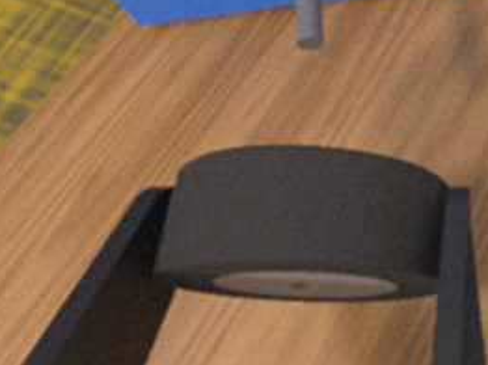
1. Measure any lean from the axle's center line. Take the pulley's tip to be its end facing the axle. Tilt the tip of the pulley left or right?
Left
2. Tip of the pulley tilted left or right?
Right
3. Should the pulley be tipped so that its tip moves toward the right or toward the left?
Its tip should move toward the left.
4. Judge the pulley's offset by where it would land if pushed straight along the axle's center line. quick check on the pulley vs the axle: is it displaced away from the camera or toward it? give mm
away from the camera, 10.3 mm
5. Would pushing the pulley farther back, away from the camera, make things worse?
Yes
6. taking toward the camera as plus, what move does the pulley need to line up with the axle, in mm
+10.3 mm
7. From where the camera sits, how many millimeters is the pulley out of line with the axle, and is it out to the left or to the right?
1.3 mm, to the right
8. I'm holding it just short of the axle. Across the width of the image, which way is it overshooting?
To the right.
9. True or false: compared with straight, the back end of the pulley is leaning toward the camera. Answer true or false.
false
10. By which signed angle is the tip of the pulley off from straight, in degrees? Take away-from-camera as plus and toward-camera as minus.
-2.8°
